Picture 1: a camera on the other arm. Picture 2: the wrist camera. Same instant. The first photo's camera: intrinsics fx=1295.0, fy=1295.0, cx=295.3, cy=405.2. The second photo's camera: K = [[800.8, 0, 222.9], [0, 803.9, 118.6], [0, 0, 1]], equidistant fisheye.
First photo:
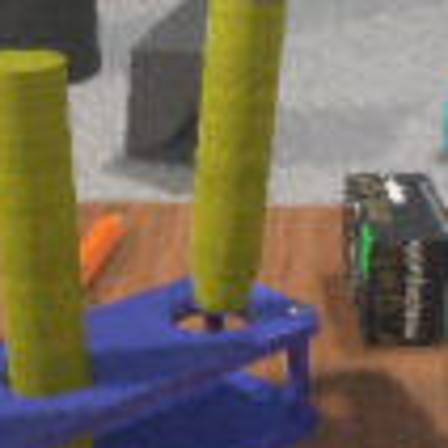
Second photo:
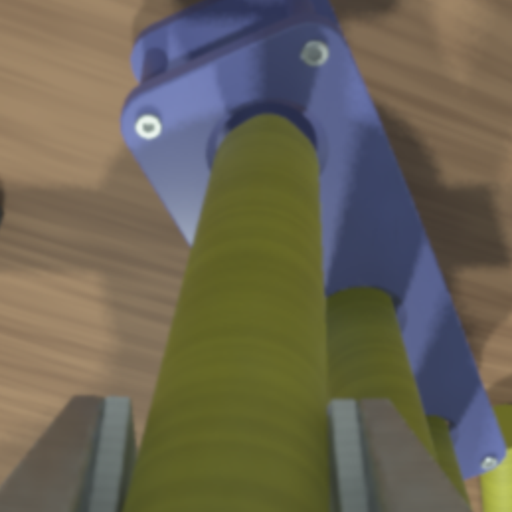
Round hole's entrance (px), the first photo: [211, 312]
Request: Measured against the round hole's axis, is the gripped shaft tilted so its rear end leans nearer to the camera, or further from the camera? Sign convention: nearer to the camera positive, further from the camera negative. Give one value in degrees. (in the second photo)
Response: 10
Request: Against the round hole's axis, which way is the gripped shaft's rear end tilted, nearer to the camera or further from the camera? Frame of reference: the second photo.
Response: Nearer
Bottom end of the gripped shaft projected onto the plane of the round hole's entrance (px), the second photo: [267, 141]
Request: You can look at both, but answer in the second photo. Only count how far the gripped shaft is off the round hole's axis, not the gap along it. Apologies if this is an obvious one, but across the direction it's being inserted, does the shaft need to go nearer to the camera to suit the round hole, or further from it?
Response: further
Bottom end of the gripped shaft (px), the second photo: [268, 145]
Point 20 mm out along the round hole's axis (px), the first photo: [209, 233]
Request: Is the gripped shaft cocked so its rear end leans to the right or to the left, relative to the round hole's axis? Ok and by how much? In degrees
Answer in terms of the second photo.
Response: Left, 6°
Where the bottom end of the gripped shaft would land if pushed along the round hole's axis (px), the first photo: [221, 311]
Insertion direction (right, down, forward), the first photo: [-0.01, 0.88, 0.48]
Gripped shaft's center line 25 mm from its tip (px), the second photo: [261, 211]
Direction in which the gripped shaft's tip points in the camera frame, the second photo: [0.09, -0.34, 0.93]
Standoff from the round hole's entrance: 1.2 mm
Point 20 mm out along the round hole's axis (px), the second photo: [278, 220]
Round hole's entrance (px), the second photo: [267, 153]
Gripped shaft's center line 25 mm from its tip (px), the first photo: [230, 202]
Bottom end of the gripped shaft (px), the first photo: [220, 306]
